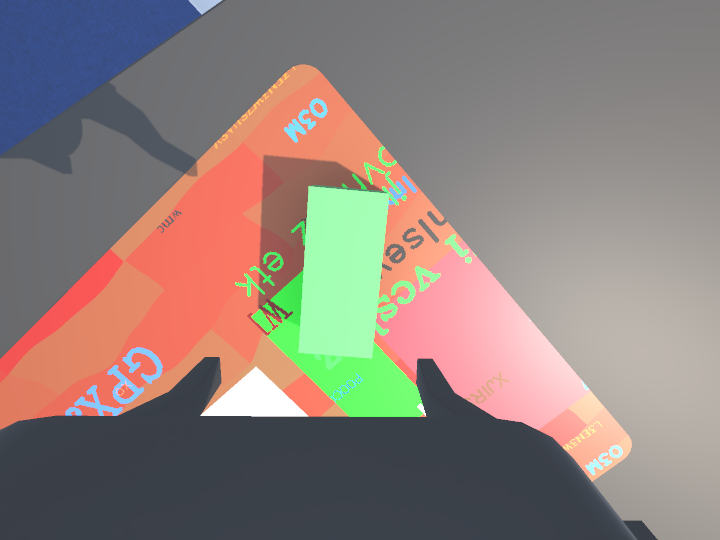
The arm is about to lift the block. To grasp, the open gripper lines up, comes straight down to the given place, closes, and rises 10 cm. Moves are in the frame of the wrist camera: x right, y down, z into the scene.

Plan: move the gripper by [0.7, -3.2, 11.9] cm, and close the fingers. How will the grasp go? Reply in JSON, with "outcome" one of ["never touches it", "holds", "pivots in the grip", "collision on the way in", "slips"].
{"outcome": "holds"}

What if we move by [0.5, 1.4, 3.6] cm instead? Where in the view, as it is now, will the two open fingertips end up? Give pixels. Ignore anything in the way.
[264, 383] and [417, 384]

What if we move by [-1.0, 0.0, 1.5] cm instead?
[208, 359] and [383, 360]

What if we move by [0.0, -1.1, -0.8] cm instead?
[211, 340] and [420, 342]

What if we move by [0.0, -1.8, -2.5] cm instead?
[187, 324] and [430, 326]

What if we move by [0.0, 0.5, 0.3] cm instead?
[224, 383] and [415, 384]

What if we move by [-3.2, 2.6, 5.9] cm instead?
[196, 395] and [330, 395]

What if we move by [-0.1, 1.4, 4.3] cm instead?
[253, 378] and [399, 378]

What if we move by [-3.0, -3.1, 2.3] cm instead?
[162, 271] and [328, 273]
